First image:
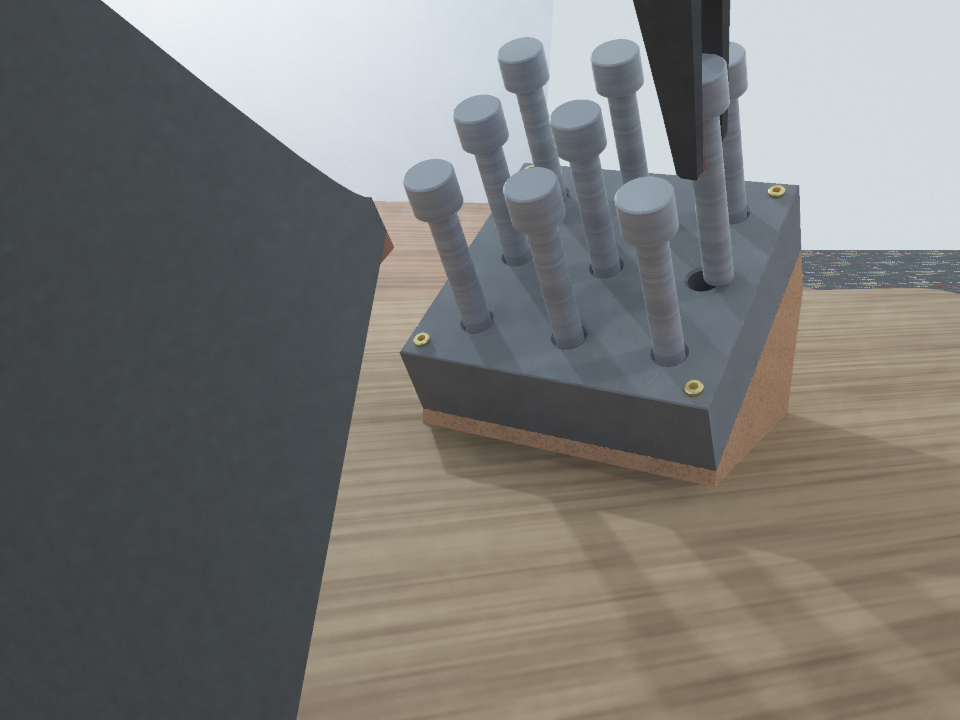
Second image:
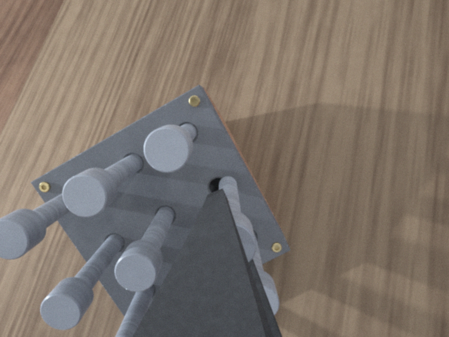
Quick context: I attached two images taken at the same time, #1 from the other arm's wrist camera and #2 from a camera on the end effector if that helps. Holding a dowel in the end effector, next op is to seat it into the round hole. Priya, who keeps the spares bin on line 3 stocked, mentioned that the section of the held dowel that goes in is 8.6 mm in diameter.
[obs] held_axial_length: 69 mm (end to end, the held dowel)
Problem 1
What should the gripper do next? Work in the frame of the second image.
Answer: Shift the dowel 5 mm to the left and 2 mm toward the bottom of the picture. Then push it straight in.
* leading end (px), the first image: (718, 278)
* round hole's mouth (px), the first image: (702, 279)
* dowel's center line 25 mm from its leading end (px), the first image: (711, 210)
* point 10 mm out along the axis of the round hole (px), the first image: (699, 253)
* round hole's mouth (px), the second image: (218, 187)
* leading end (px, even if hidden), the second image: (227, 184)
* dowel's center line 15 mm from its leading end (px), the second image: (228, 192)
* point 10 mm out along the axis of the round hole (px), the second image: (217, 192)
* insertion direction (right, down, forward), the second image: [0.00, -0.20, 0.98]
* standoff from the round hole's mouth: 2 mm
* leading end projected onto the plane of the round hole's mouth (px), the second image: (227, 183)
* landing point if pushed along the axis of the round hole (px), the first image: (719, 282)
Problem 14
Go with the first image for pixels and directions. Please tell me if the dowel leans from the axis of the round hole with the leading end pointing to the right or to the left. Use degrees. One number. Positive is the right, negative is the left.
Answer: 0
